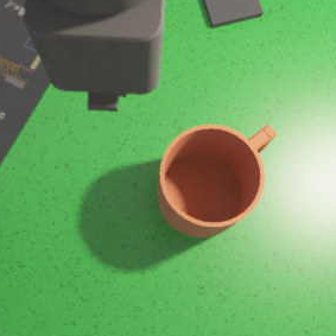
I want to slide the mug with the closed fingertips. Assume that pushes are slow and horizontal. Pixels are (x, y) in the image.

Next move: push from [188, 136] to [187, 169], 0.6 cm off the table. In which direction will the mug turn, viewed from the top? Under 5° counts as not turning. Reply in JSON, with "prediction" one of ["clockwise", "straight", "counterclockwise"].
{"prediction": "counterclockwise"}
